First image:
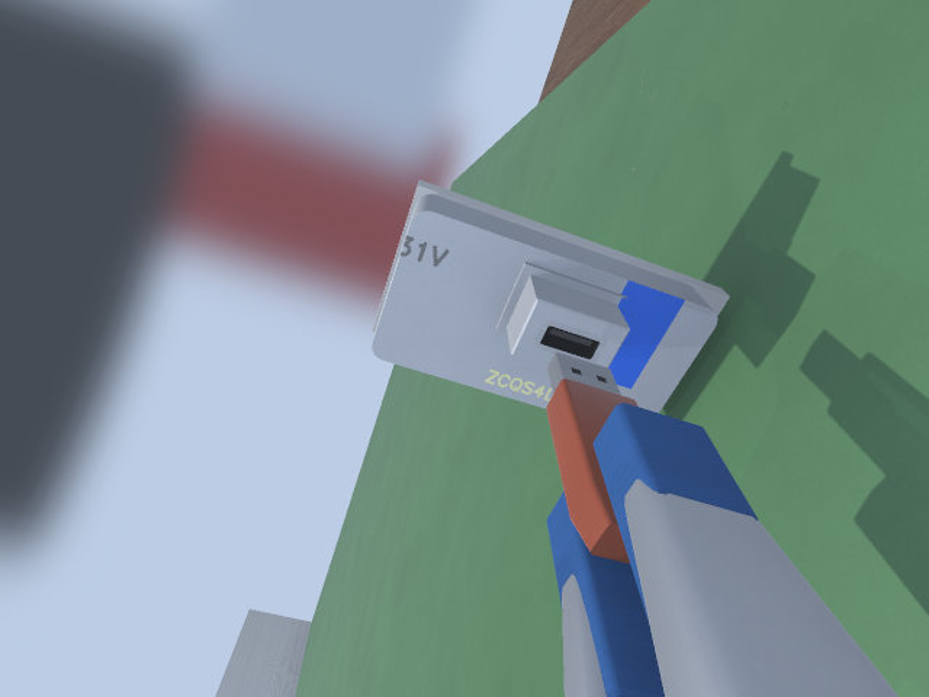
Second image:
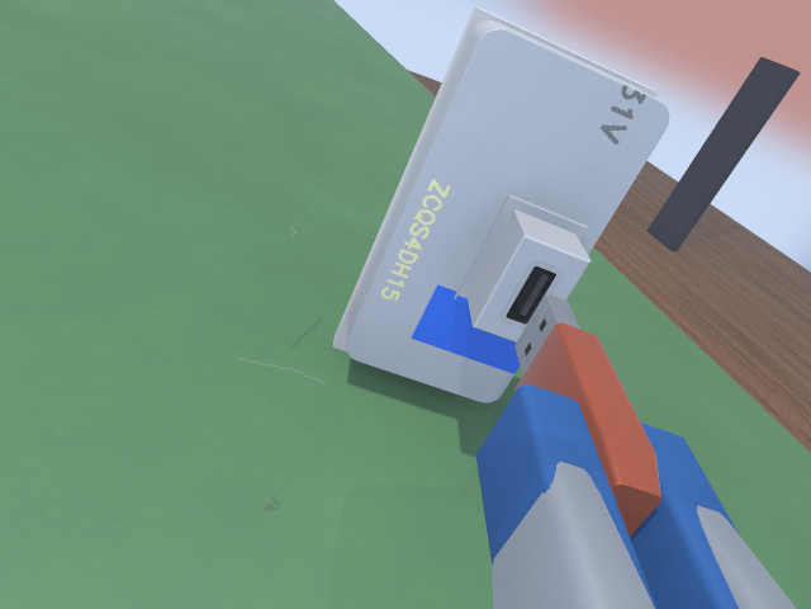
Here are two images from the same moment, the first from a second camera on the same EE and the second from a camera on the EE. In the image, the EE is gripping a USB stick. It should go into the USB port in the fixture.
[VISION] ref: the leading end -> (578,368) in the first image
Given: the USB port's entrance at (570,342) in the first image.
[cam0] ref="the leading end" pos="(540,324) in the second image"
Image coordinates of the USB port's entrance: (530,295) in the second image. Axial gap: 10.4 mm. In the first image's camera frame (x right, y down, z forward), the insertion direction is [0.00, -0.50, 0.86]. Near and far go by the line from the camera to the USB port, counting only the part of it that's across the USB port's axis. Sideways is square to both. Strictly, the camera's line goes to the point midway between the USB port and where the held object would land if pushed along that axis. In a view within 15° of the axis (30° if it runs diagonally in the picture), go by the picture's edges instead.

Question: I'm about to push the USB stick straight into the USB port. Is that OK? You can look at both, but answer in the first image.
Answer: Yes. It's lined up and straight, so guide it straight in.
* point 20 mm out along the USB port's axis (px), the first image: (588,396)
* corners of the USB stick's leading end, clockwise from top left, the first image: (555,350), (610,368), (600,386), (546,369)
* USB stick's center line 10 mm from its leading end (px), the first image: (588,397)
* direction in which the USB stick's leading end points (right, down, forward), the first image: [-0.01, -0.50, 0.87]
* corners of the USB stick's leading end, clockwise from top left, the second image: (545,292), (568,301), (535,353), (513,345)
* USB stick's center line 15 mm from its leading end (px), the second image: (558,374)
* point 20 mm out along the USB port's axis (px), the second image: (551,354)
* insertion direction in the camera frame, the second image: [0.00, -0.50, 0.87]
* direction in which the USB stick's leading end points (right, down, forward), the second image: [-0.01, -0.50, 0.87]
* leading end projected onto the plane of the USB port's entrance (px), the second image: (530,295)
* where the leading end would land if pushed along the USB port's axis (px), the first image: (569,343)
